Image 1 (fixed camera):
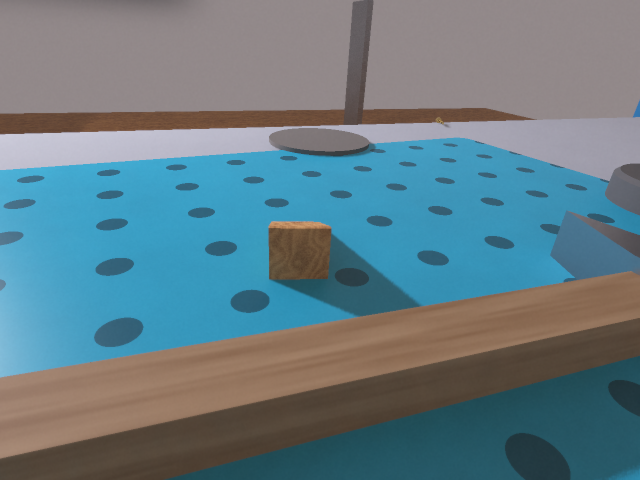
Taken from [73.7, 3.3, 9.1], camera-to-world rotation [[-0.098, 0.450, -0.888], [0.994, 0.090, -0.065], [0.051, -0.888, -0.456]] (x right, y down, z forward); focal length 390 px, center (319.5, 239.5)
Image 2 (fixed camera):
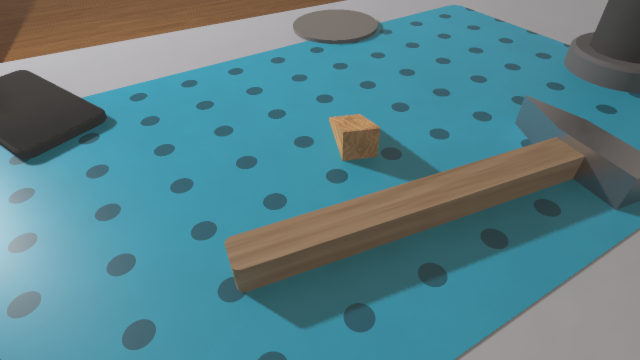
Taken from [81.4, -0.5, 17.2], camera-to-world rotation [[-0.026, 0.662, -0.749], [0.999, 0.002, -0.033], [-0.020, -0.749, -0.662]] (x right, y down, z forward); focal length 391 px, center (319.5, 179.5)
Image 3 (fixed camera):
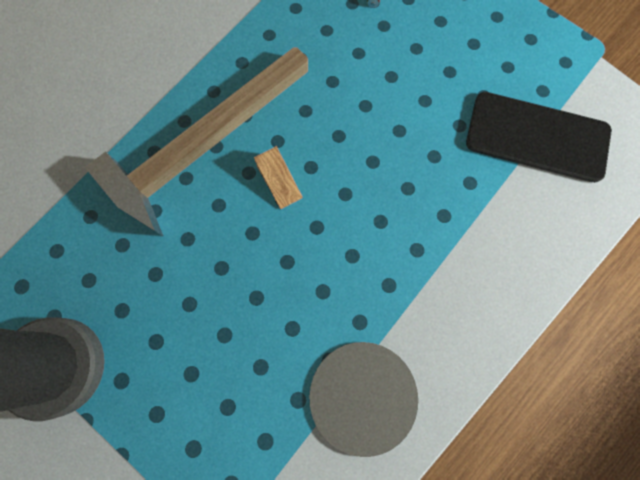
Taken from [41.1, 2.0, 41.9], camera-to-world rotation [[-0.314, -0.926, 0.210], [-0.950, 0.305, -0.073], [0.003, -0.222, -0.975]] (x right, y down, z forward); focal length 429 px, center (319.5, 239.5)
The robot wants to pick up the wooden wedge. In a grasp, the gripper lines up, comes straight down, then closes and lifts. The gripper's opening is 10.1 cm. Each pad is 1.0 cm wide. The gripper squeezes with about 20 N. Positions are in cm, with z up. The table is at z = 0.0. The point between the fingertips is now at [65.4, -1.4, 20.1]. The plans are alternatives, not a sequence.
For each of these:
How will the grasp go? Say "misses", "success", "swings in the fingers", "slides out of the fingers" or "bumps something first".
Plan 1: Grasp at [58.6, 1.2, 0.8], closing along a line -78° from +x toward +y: success
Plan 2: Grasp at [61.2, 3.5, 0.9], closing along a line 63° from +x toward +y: bumps something first
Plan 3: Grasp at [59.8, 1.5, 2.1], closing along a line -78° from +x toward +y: success
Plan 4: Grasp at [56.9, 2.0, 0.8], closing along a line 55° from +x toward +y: slides out of the fingers
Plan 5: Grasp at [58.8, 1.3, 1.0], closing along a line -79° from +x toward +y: success
